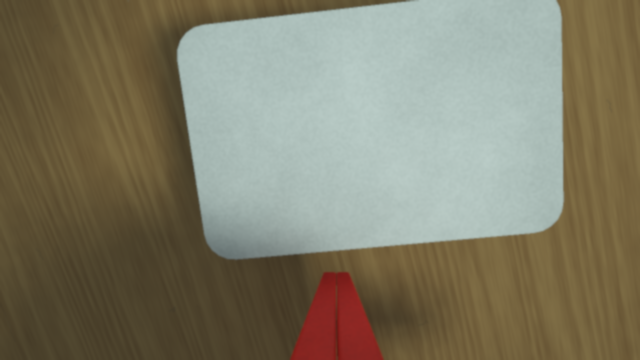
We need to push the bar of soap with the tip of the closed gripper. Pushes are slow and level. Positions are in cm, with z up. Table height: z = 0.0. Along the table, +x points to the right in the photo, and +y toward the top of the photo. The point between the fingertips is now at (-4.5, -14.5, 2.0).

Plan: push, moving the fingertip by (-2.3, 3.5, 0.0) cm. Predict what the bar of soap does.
It slides, and turns clockwise by about 30° (seen from above).

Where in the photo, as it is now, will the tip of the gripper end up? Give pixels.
(249, 166)

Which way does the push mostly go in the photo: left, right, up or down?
up

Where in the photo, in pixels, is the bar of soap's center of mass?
(369, 127)

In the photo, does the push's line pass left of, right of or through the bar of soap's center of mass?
Left of it

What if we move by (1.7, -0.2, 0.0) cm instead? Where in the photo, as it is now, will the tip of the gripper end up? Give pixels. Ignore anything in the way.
(400, 300)
